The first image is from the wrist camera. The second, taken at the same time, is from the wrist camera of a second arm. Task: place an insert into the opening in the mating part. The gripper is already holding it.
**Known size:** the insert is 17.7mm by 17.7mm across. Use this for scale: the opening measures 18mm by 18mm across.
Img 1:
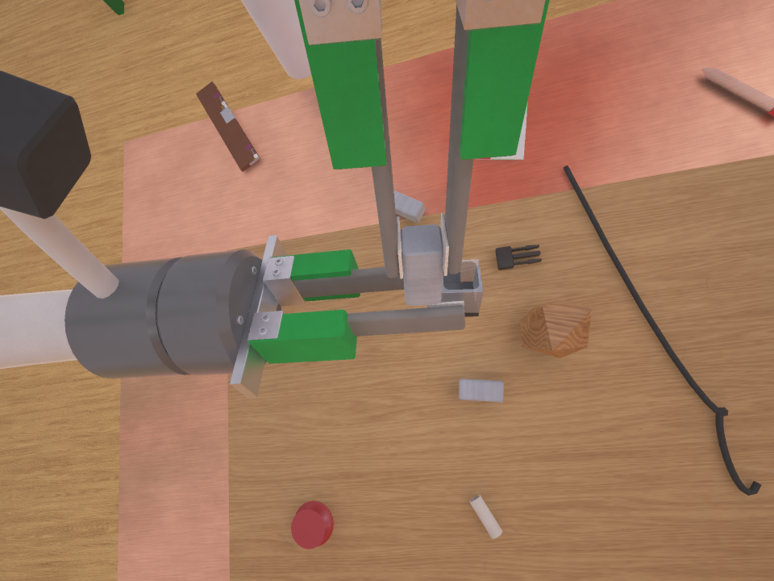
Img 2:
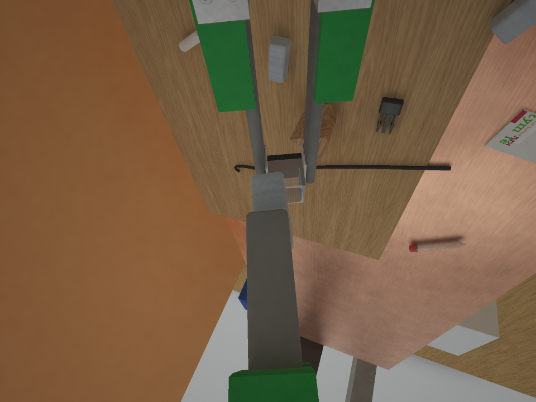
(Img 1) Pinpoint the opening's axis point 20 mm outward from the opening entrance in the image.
(463,249)

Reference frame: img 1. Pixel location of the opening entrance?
(460,275)

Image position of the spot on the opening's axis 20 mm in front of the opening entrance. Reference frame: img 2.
(290,226)

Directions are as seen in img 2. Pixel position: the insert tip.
(268,181)

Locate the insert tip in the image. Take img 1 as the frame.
(422,291)

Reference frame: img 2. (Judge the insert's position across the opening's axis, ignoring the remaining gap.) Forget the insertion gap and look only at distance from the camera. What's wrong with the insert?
Too close to the camera.

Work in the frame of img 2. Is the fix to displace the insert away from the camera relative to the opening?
Yes

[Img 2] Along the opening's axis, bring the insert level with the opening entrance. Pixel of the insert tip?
(267,179)

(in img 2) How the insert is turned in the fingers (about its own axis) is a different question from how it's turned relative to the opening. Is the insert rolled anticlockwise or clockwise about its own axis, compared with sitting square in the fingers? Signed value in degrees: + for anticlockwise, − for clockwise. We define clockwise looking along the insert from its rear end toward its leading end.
0

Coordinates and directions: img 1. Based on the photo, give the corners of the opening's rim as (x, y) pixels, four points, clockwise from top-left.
(441,262), (476,261), (479,289), (443,290)

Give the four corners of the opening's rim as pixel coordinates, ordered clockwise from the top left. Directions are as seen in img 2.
(272,189), (302,187), (301,201), (273,204)

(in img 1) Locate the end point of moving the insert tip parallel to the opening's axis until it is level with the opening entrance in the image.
(422,293)

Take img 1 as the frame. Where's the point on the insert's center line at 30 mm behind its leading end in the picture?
(421,250)

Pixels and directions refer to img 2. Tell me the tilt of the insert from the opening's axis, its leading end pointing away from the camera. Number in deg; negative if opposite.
0

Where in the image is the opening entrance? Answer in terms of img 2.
(287,196)
